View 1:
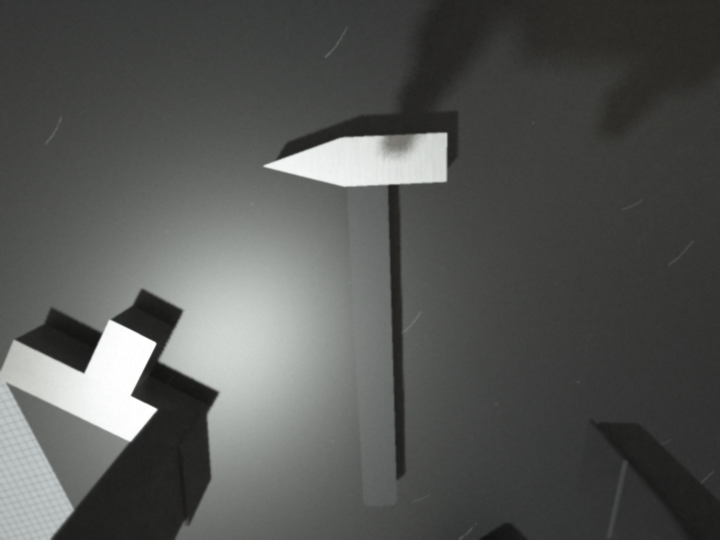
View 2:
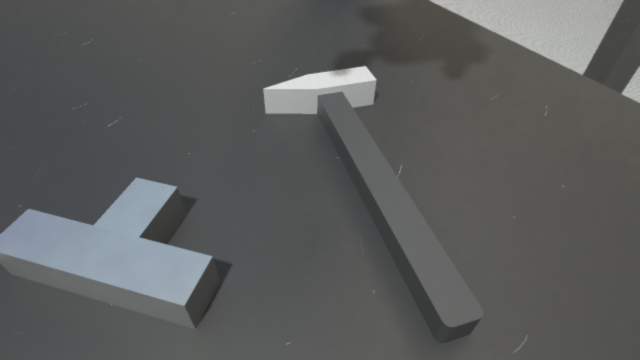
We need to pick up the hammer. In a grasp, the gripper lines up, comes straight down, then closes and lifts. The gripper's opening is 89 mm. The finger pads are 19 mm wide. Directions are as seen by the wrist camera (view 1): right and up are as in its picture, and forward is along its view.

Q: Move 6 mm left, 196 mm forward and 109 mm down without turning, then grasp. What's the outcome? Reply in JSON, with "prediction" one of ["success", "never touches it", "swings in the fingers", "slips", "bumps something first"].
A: {"prediction": "swings in the fingers"}
